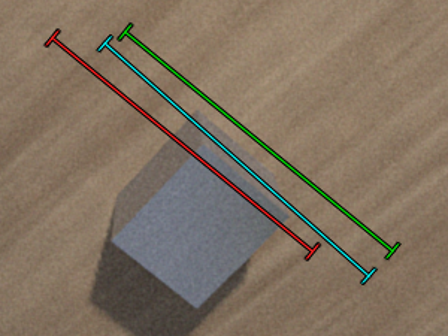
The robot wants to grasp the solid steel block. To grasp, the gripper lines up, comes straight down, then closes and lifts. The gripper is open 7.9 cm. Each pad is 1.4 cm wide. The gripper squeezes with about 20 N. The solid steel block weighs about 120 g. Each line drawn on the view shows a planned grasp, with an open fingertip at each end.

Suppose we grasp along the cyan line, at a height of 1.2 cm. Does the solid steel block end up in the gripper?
Yes.
